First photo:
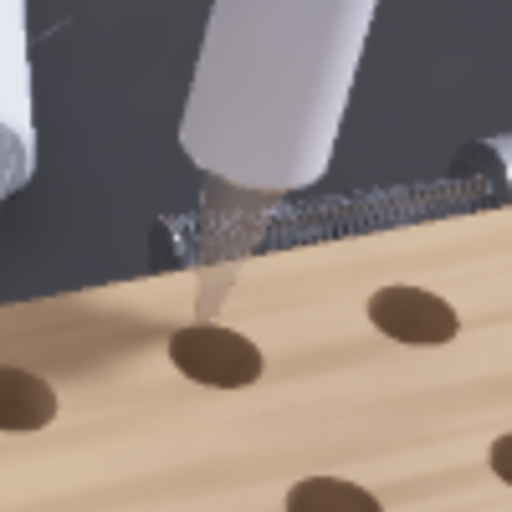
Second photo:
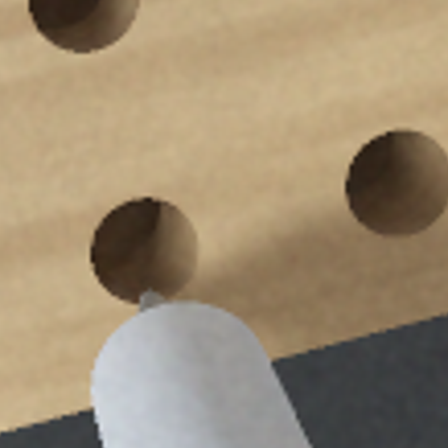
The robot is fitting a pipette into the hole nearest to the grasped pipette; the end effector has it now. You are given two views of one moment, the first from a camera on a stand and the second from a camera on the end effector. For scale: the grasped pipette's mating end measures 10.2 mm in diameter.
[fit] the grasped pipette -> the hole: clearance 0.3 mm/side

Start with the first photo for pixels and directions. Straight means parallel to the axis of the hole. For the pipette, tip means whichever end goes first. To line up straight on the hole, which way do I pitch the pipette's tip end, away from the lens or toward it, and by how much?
Away from the lens, 7°

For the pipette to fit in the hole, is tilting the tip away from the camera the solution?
Yes

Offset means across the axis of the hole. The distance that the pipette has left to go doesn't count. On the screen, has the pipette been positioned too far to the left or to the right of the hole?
It has been positioned too far to the left.

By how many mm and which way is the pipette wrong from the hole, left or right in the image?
2.3 mm left

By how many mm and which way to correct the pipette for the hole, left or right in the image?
2.3 mm right

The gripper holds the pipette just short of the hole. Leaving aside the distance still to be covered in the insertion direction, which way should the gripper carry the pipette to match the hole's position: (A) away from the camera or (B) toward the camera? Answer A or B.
B

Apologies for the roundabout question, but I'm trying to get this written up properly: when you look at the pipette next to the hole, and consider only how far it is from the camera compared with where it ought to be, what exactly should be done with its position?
Move it closer to the camera
